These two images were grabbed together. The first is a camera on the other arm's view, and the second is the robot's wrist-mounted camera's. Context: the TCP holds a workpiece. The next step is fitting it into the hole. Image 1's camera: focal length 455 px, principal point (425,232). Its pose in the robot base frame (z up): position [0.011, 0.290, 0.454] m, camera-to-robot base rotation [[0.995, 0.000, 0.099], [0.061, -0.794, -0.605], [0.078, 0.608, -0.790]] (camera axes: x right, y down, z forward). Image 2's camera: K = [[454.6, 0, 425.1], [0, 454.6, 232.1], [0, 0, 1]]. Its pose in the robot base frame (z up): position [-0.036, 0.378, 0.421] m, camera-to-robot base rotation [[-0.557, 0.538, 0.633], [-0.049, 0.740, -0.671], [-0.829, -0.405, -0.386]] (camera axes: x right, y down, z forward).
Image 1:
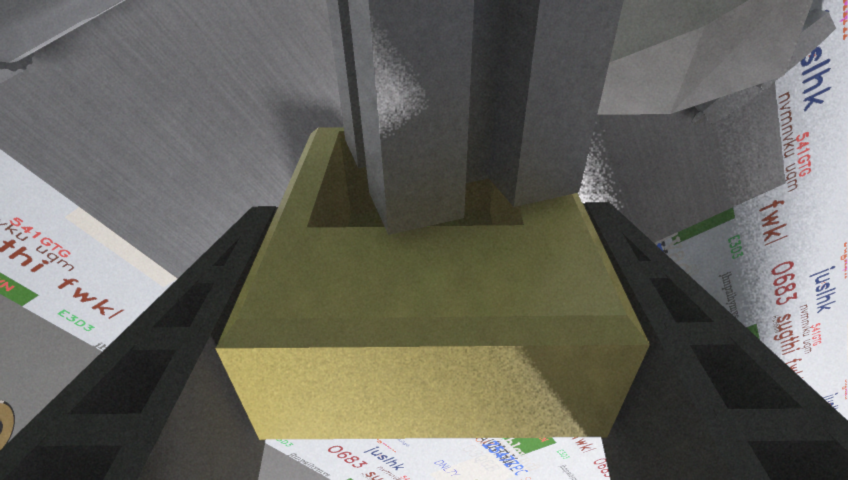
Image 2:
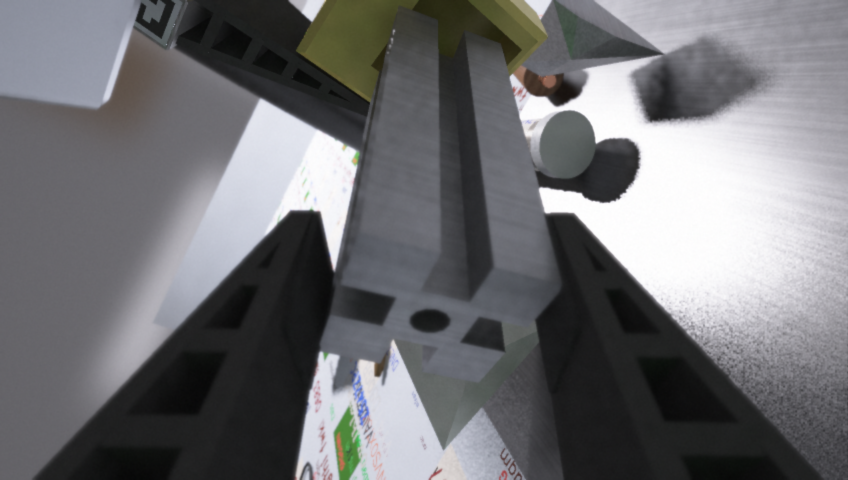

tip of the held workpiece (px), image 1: (450,163)
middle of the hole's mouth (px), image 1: (416,170)
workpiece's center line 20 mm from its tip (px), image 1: (453,38)
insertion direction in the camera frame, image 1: [0.02, 0.78, 0.62]
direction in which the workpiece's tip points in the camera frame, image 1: [0.02, 0.78, 0.62]
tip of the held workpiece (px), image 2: (432,74)
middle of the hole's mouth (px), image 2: (445,57)
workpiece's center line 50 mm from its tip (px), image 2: (431,176)
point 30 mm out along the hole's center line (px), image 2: (447,108)
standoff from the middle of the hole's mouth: 1.4 mm
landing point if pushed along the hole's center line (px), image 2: (432,72)
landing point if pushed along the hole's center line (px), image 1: (450,170)

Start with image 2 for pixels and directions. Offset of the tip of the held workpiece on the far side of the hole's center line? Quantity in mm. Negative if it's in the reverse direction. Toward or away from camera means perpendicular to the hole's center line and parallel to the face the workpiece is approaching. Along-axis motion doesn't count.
4.3

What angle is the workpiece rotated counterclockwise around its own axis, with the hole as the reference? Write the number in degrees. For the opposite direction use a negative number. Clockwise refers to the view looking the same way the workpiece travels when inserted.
19.0

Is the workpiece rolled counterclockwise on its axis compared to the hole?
yes

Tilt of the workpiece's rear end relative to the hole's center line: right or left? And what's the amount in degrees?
0.0°

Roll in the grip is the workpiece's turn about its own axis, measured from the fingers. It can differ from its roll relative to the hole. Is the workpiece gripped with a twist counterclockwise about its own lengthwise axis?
no
